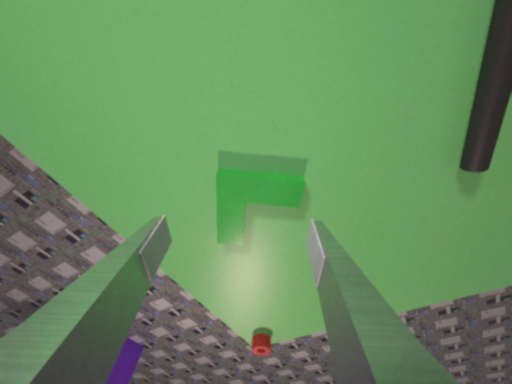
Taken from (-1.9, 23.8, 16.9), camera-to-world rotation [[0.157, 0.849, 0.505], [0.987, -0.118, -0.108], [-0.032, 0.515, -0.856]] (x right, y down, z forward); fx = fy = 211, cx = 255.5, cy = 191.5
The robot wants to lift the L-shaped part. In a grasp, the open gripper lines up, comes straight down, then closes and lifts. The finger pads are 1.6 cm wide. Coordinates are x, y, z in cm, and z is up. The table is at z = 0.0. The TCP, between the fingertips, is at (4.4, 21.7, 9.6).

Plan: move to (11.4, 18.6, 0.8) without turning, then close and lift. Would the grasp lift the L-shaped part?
Yes

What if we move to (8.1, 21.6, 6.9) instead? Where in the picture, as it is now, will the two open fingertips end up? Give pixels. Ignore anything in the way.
(203, 245) and (300, 247)

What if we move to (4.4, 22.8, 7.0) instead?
(205, 196) and (320, 199)

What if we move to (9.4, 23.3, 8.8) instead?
(230, 281) and (336, 284)

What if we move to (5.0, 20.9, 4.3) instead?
(191, 186) and (283, 188)

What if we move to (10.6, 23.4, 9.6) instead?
(234, 304) and (341, 308)

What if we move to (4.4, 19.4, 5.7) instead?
(157, 192) and (259, 194)

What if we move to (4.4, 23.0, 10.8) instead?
(187, 246) and (348, 251)
